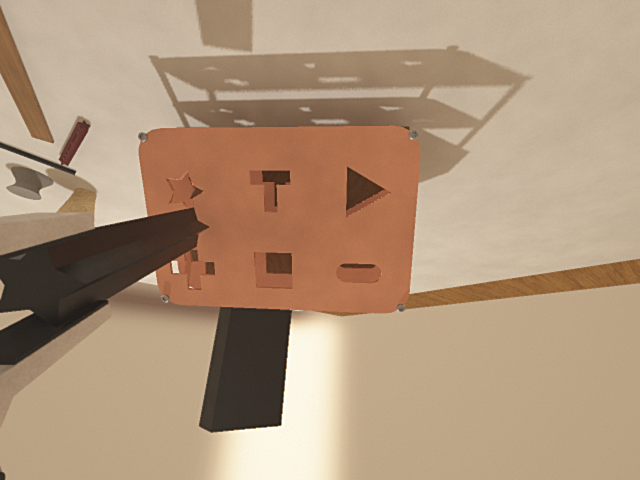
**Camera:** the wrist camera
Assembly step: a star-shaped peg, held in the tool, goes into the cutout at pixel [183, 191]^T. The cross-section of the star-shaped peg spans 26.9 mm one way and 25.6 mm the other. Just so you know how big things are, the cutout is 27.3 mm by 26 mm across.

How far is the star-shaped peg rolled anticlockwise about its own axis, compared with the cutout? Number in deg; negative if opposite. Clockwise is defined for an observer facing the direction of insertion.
0
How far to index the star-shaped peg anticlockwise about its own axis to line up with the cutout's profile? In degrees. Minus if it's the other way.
0
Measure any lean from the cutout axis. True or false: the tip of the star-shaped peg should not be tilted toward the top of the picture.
False
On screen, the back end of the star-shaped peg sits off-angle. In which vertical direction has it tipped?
Up
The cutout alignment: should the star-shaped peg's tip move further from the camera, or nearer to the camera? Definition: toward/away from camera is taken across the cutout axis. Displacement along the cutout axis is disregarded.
further
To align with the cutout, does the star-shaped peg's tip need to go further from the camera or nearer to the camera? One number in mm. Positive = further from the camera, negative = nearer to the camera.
1.3
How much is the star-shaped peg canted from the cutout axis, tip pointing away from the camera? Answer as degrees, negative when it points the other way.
10
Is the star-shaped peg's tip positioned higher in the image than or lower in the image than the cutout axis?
lower
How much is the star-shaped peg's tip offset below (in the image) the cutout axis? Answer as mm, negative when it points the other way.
24.3
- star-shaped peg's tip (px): (188, 227)
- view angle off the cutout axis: 30°
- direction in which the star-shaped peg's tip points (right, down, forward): [-0.07, -0.18, 0.98]
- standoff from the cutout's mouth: 12.2 mm
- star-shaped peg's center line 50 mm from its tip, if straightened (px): (139, 246)
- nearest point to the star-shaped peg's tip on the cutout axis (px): (174, 192)
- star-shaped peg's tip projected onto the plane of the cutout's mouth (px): (197, 223)
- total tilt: 10°
